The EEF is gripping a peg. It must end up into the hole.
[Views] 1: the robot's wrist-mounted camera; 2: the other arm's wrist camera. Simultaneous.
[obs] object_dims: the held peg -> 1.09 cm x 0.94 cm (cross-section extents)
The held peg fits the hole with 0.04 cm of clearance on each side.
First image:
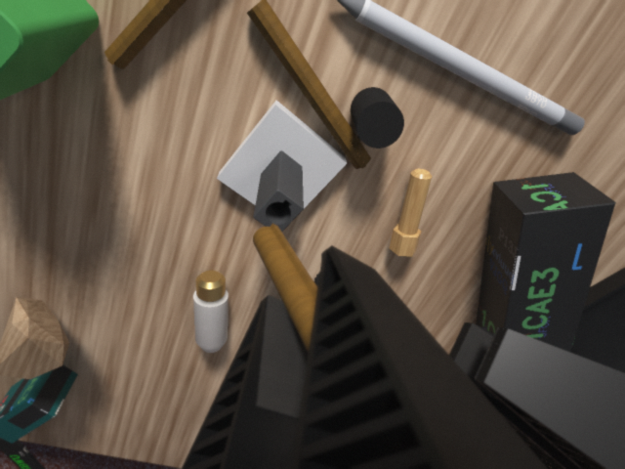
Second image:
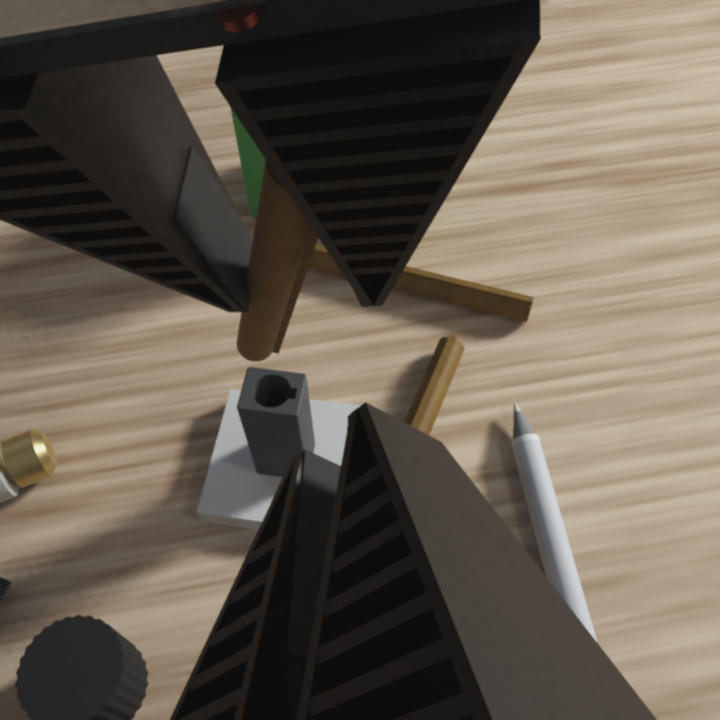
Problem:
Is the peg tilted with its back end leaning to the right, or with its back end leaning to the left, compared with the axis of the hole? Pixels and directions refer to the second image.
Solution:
Right
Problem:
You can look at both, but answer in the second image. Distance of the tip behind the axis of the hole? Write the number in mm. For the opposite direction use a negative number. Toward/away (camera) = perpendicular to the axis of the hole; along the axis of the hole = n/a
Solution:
3.8
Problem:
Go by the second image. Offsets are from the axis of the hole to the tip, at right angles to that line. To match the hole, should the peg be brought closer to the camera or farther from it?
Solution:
Closer
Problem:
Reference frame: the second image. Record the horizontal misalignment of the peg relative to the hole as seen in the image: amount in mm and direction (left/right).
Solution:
1.5 mm left
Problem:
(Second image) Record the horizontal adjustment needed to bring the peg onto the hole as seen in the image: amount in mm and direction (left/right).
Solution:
1.5 mm right
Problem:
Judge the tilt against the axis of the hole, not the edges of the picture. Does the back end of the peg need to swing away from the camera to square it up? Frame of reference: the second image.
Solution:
Yes
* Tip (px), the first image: [265, 238]
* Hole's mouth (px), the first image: [278, 213]
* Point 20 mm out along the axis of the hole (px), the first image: [276, 240]
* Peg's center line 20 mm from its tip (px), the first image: [281, 266]
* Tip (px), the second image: [255, 343]
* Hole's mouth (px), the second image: [271, 390]
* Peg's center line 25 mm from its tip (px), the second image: [263, 307]
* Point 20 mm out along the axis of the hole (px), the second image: [263, 350]
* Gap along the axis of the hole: 17.9 mm
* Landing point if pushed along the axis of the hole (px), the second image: [263, 380]
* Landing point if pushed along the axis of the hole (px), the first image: [268, 214]
